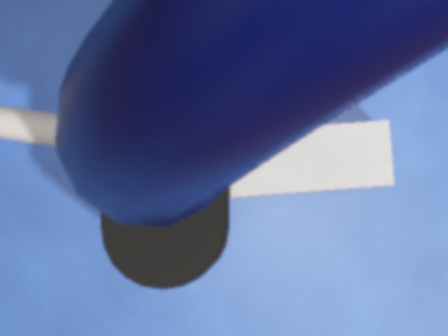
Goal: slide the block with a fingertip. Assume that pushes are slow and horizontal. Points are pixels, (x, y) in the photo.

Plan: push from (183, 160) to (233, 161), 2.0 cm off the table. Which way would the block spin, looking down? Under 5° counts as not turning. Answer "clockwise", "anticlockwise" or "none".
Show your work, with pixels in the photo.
In the photo, it goes mostly right.
The center of mass is at (305, 161).
The push's line passes through the center of mass.
Pushing right, through the center of mass, slides it with almost no turn.
Answer: none
